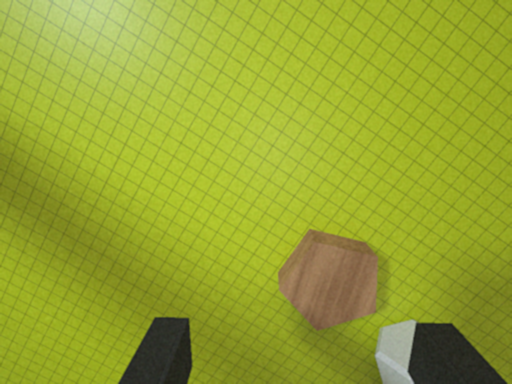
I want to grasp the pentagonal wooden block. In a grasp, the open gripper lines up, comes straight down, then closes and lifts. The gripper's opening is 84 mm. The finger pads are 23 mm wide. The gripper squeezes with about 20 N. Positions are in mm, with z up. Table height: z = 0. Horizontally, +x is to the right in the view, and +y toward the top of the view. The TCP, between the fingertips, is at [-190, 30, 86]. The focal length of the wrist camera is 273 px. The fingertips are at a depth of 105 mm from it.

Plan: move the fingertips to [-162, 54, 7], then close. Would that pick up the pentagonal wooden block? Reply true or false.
false

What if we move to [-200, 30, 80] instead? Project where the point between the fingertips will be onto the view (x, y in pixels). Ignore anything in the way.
[272, 332]

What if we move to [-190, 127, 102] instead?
[324, 59]

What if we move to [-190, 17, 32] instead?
[287, 289]
